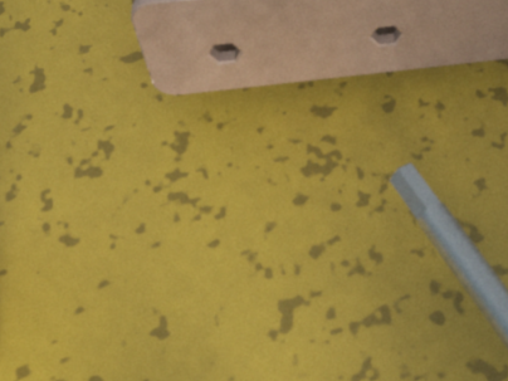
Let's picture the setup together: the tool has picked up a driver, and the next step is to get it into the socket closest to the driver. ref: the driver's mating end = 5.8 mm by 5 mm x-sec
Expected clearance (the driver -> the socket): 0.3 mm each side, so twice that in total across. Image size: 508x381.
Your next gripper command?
Swing the driver's rear end 26 degrees to the left, pivoting on its tip. Twist it 12 degrees anticlockwise, as seen from its rear end. Move the driver 0.0012 m nearer to the camera. Then push it straight in.
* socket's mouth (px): (386, 36)
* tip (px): (401, 173)
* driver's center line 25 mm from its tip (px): (480, 281)
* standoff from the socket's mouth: 0.0311 m
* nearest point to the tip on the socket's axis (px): (403, 169)
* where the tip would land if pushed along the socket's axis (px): (385, 40)
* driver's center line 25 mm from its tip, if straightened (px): (417, 304)
